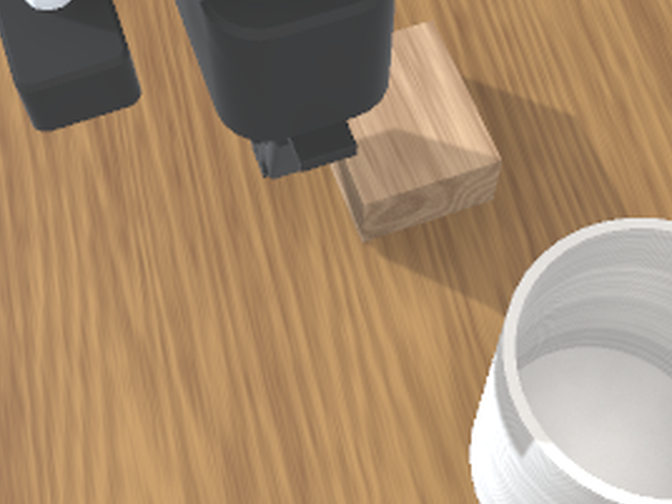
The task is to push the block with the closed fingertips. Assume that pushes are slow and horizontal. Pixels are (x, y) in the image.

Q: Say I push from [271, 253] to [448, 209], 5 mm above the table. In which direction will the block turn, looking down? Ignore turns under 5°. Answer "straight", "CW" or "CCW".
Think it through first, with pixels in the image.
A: In the image, it goes mostly right.
The center of mass is at [398, 129]. Projected to the push's height, it's at [396, 143].
The push's line passes below the center of mass.
Pushing right, below the center of mass, turns it counterclockwise.
Answer: CCW
